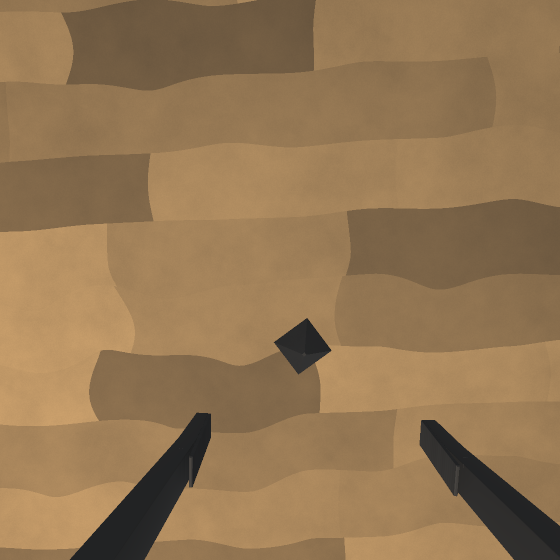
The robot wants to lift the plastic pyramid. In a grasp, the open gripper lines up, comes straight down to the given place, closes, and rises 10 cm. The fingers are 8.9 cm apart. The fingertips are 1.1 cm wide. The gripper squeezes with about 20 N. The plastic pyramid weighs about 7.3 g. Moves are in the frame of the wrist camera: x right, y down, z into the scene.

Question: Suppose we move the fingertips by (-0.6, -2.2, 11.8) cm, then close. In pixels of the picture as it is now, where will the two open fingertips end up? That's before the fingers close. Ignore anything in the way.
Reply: (232, 334) and (352, 337)

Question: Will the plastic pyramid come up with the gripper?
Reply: No

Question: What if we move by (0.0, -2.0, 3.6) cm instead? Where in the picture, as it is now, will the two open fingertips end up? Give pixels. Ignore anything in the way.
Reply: (223, 360) and (394, 366)

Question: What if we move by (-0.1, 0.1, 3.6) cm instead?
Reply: (221, 400) and (391, 406)

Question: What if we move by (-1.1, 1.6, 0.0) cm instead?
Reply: (184, 463) and (393, 470)

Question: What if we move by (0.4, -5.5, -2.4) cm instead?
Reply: (211, 298) and (456, 305)
